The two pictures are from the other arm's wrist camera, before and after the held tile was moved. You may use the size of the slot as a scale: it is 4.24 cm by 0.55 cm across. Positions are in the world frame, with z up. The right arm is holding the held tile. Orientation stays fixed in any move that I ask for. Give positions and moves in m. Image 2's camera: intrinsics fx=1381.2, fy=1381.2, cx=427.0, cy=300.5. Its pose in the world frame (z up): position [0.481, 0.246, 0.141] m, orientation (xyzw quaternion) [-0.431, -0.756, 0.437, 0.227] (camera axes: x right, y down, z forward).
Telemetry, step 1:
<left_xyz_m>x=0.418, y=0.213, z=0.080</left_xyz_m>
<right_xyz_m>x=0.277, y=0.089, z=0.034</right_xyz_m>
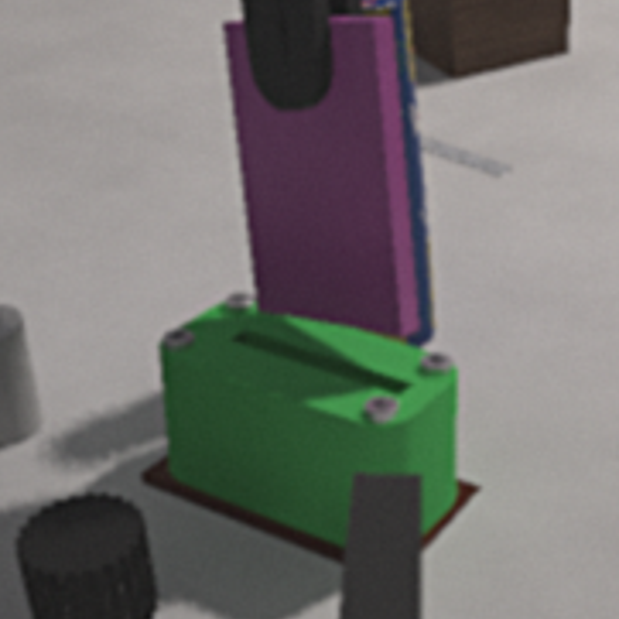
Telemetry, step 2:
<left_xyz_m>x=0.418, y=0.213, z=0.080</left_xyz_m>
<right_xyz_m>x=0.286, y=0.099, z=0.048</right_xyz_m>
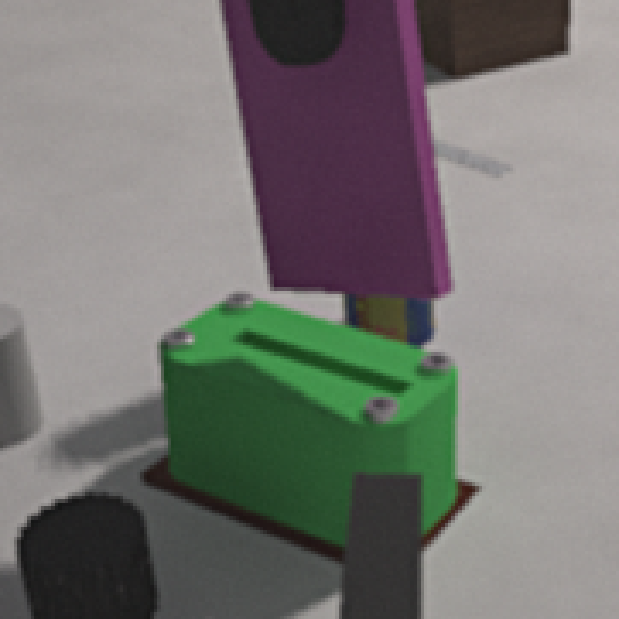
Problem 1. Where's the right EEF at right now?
x=0.286, y=0.099, z=0.048
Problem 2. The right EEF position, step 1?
x=0.277, y=0.089, z=0.034
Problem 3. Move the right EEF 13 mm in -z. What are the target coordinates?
x=0.286, y=0.099, z=0.035
